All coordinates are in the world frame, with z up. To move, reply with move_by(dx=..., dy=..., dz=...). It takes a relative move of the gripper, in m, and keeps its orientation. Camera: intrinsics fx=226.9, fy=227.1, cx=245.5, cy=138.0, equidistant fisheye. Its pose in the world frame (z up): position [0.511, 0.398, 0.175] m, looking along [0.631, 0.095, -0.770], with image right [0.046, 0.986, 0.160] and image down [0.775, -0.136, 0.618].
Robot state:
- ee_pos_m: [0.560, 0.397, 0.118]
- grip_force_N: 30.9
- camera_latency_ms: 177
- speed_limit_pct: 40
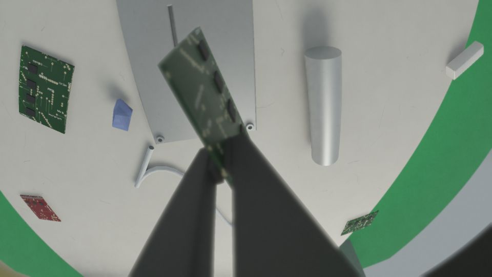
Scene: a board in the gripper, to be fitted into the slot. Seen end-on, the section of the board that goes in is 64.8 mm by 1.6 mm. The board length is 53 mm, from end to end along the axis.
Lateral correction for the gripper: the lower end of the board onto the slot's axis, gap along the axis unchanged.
move_by(dx=-0.007, dy=-0.027, dz=0.000)
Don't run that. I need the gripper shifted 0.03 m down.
move_by(dx=0.000, dy=0.000, dz=-0.030)
